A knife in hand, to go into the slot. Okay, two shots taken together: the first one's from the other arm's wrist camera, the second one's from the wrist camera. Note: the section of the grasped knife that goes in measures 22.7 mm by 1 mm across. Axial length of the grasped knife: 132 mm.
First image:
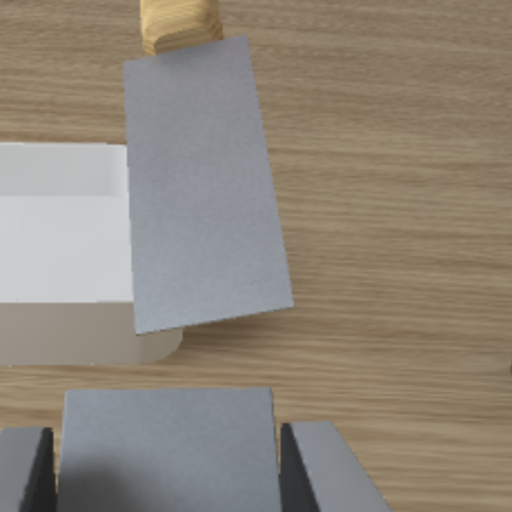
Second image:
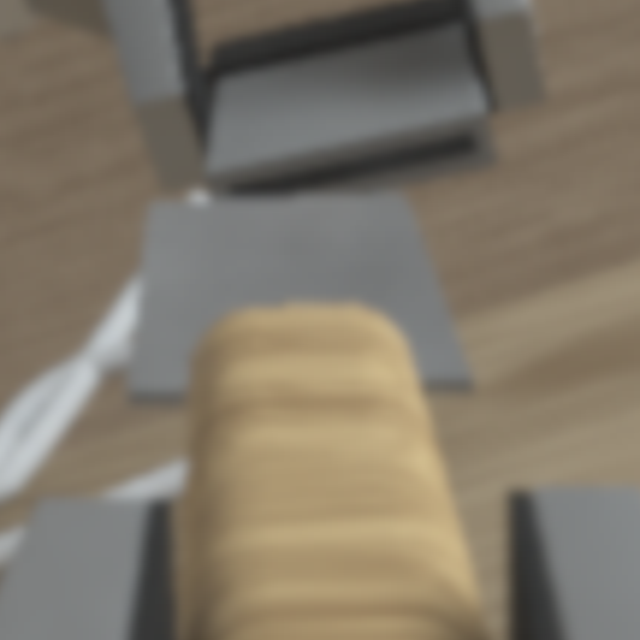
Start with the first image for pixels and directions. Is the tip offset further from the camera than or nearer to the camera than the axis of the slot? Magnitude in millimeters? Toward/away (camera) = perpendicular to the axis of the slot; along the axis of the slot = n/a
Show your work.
The first image: tip at (214, 321), slot at (168, 401)
The second image: tip at (277, 200), slot at (350, 170)
Let g be the gap along the axis, d the offset away from the first image's camera, and s the offset to the right in the first image
s ≈ 6.5 mm
In the first image it looks 11.0 mm out along the axis: 0.81 g - 0.58 d + 0.02 s = 11.0
In the second image it looks 2.3 mm out along the axis: 0.27 g + 0.95 d + 0.15 s = 2.3
Solving: g = 12.0 mm, d = -2.0 mm
Answer: 2.0 mm nearer
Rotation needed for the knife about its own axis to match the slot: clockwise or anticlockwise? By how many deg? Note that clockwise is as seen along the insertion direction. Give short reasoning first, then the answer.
Across its tip, its midline runs from (136, 335) to (294, 307)
Matched to the slot, that would run from (133, 326) to (294, 316)
So it's rolled about 11° clockwise
Answer: 11° anticlockwise
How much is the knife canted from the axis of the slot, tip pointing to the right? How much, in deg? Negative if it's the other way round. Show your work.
Tip at (214, 321)
50 mm back along its center line: (188, 89)
If it were straight, that would be at (203, 103)
The difference has a component of 14.9 px to the left
At about 5.75 px/mm, that's 14.9 / 5.75 = 2.6 mm
Its tail end leans asin(2.6 / 50) = 3° that way, so its tip points to the right
Answer: 3
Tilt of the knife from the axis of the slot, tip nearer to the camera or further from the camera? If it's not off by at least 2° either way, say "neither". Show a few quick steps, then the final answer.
Tip at (214, 321)
50 mm back along its center line: (188, 89)
If it were straight, that would be at (203, 103)
The difference has a component of 15.7 px nearer to the camera
At about 4.68 px/mm, that's 15.7 / 4.68 = 3.4 mm
Its tail end leans asin(3.4 / 50) = 4° that way, so its tip points further from the camera
Answer: Further
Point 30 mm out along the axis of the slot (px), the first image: (167, 241)
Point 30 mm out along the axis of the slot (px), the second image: (357, 269)
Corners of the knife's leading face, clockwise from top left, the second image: (150, 202), (403, 192), (403, 198), (150, 208)
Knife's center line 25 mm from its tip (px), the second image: (284, 265)
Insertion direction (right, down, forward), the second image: [0.03, -0.20, 0.98]
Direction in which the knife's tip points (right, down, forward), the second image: [0.00, -0.13, 0.99]
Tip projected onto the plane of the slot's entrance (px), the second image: (278, 164)
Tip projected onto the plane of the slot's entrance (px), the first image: (217, 391)
